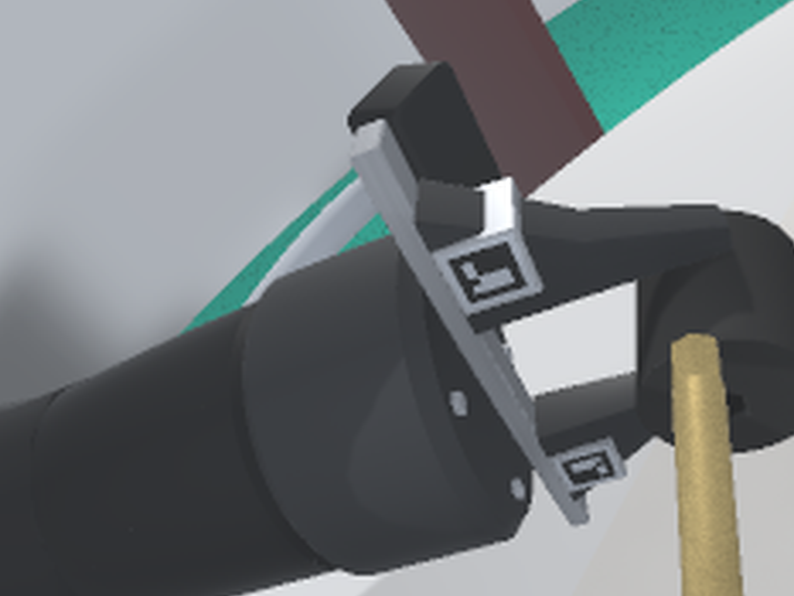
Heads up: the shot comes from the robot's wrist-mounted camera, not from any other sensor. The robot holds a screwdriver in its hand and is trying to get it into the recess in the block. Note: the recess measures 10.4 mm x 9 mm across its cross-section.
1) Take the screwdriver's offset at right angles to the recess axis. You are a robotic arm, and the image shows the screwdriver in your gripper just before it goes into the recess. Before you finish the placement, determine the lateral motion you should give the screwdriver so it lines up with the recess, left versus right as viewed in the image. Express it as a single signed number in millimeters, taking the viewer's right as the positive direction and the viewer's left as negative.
+4.4 mm

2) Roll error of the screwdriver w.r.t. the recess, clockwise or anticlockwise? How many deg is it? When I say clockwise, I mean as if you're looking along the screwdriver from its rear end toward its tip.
Hard to tell from this view: somewhere between 14° clockwise and 17° anticlockwise. I'd look again from closer, or from another side.

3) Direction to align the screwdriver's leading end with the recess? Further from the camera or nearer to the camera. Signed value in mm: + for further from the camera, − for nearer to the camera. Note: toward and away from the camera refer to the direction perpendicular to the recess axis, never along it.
21.2

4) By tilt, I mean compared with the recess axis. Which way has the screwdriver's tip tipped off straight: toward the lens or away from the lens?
Toward the lens, by 2°.

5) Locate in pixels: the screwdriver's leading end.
(695, 346)

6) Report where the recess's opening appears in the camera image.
(722, 409)

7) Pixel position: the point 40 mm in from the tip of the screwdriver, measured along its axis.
(709, 546)

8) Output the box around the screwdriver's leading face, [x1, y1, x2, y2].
[675, 333, 715, 358]

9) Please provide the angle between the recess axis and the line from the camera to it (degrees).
54°

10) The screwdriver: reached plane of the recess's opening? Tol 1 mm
Yes

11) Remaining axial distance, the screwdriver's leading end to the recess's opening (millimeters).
0.3 mm

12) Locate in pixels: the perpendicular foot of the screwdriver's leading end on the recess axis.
(723, 410)

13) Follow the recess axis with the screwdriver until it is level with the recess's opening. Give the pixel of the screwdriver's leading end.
(695, 345)
